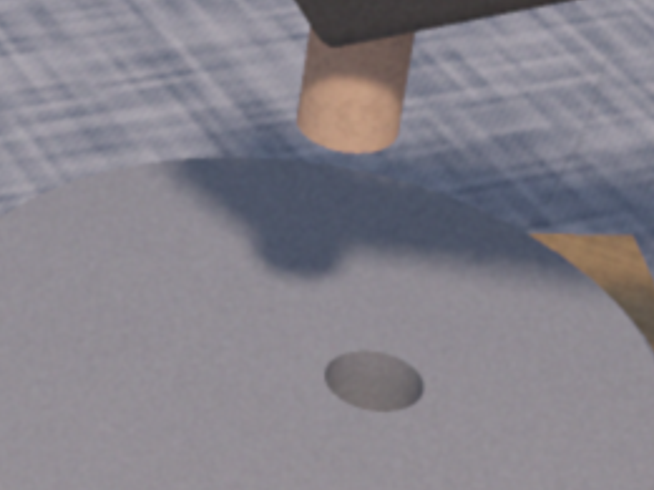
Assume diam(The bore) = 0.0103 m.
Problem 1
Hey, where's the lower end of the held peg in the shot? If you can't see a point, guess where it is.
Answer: [347, 124]
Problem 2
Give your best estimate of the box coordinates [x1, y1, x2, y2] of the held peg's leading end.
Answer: [296, 97, 398, 152]
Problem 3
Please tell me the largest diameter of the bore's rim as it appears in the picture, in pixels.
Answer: 101
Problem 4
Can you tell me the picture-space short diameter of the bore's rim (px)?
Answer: 59
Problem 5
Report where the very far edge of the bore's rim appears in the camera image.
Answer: [378, 352]
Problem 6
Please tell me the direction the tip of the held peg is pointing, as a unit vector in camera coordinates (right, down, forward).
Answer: [-0.09, 0.86, 0.51]
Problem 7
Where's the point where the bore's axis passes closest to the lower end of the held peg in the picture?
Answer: [420, 112]
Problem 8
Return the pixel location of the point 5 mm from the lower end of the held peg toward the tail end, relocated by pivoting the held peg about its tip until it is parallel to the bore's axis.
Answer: [354, 80]
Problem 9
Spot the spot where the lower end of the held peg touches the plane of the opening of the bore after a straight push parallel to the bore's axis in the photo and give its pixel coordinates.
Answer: [305, 394]
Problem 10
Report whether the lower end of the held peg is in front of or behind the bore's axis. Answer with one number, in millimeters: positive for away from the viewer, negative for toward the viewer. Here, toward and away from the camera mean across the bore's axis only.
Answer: -4.4
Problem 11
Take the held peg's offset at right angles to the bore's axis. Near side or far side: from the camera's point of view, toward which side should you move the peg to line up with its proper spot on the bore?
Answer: Far side
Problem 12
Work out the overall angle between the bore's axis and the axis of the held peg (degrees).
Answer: 0
